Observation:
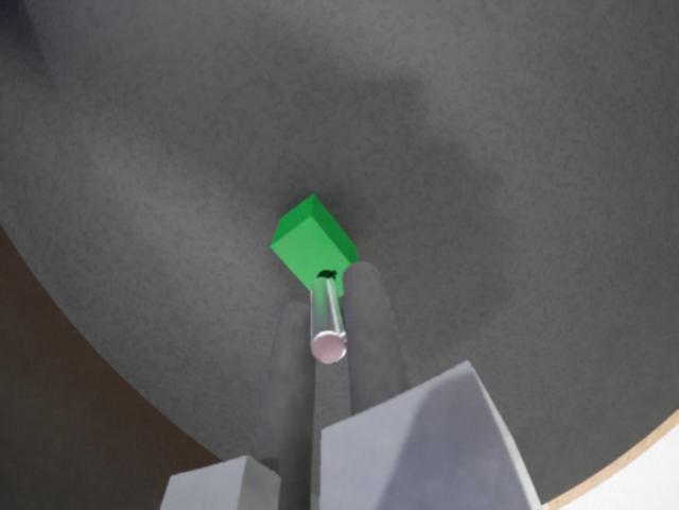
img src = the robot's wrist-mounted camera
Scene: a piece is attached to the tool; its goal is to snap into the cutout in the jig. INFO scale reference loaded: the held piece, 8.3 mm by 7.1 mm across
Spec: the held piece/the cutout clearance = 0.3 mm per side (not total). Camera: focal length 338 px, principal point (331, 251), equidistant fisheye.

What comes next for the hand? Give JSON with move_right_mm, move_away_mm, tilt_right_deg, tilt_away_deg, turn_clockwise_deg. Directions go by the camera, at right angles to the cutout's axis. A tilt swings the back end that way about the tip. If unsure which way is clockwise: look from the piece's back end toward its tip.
{"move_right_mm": 1.7, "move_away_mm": 7.7, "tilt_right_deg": -2, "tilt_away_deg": 14, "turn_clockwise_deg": -2}
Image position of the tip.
(321, 287)
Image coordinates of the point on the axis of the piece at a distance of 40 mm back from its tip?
(326, 333)
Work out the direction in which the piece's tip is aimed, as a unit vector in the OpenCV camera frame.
[-0.06, -0.16, 0.99]
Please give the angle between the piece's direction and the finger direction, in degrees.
15.4°
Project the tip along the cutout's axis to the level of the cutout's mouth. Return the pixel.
(321, 261)
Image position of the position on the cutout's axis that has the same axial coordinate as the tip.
(327, 306)
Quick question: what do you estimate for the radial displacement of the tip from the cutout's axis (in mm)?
7.9 mm
